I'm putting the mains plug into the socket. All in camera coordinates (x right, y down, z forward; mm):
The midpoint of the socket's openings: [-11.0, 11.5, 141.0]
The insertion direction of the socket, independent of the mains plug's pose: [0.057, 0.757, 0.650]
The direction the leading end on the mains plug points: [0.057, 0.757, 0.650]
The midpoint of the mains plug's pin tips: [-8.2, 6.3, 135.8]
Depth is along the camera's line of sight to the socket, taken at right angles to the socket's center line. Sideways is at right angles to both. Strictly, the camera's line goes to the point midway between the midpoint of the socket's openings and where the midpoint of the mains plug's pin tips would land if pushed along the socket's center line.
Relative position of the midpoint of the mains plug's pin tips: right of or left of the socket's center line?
right
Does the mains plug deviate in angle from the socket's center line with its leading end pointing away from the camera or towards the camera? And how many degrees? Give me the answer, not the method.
0 deg
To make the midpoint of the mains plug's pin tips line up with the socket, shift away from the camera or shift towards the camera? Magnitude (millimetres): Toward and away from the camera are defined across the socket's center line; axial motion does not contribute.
1.1 mm away
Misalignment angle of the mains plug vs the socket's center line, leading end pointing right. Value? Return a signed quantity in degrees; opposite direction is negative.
0
